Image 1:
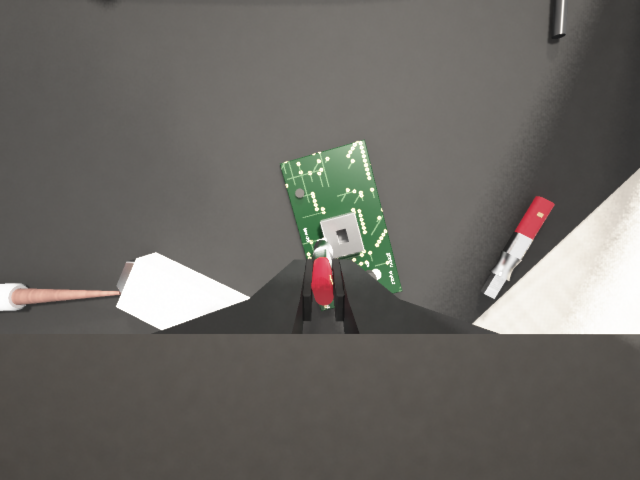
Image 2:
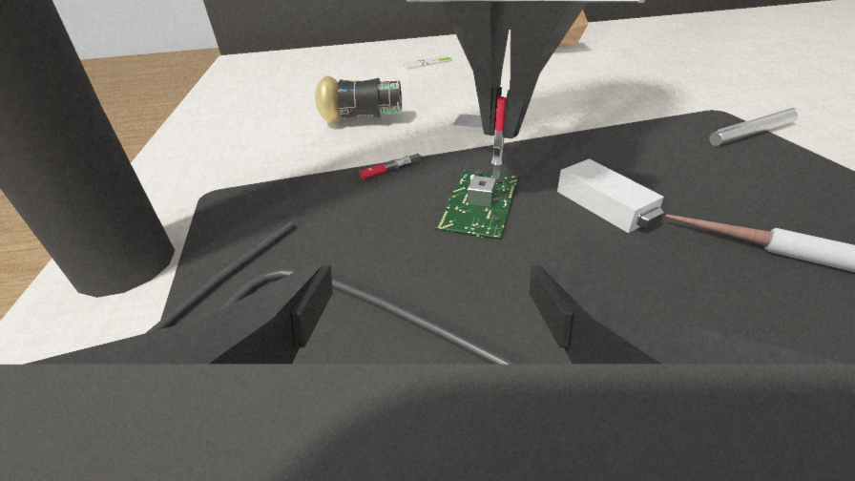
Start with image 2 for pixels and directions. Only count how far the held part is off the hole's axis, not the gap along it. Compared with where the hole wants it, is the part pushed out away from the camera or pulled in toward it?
Pulled in

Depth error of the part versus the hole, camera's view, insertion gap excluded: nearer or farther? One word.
nearer

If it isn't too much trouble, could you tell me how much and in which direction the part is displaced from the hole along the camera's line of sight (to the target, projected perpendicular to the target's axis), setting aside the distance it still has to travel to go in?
0.7 mm toward the camera

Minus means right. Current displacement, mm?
-8.6 mm

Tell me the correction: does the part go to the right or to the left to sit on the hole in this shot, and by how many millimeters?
To the left, 8.6 millimeters

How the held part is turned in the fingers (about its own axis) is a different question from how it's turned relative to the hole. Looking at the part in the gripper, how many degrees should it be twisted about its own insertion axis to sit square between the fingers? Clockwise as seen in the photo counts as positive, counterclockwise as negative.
17°

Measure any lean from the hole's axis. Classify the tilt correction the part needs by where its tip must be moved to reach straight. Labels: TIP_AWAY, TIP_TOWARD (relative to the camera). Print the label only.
TIP_AWAY
